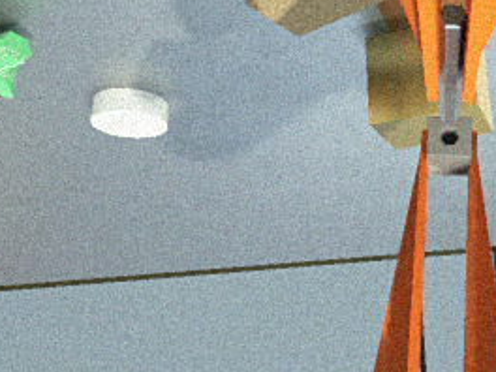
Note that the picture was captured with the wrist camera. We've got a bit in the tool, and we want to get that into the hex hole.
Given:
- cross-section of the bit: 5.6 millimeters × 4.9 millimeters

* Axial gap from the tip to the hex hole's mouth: 27.9 mm
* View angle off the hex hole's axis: 18.5°

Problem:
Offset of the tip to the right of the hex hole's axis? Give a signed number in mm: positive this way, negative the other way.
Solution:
-0.2
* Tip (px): (449, 115)
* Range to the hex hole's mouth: 20.3 cm

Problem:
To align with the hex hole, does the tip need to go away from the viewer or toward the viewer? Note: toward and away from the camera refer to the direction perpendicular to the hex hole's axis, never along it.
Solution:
Away

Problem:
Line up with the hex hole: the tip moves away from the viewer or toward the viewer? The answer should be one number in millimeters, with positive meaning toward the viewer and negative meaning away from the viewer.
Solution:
-3.3

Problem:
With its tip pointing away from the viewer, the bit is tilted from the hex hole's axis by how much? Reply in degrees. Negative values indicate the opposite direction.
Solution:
2.1

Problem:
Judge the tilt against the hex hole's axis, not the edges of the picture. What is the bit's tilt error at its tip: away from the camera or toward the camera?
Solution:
The tip is off by 2.1° away from the camera.
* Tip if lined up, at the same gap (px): (450, 104)
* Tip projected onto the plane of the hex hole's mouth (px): (448, 145)
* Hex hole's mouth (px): (449, 136)
